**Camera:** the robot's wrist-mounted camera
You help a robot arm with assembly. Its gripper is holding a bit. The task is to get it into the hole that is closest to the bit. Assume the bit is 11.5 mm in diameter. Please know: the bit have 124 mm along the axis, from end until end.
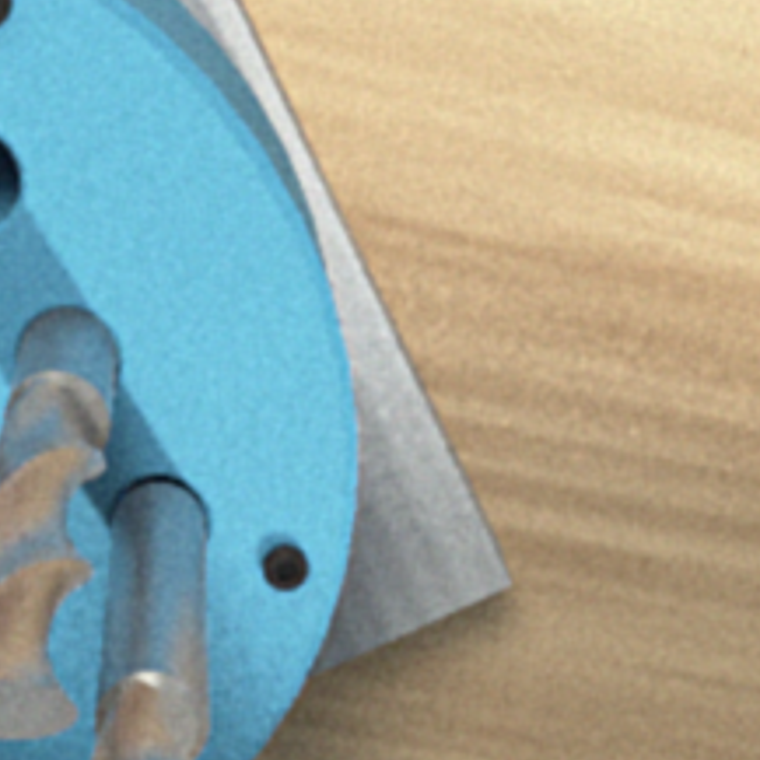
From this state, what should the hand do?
It's lined up and straight, so guide it straight in.
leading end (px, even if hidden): (159, 523)
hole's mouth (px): (159, 523)
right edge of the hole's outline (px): (206, 524)
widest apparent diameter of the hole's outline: 95 px
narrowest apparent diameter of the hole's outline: 88 px
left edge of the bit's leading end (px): (122, 522)
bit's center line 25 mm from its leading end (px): (156, 604)
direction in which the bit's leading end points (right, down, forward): [0.00, -0.46, 0.89]
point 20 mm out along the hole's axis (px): (157, 586)
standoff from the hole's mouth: 0 mm
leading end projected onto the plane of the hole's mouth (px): (159, 523)
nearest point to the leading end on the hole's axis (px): (159, 523)
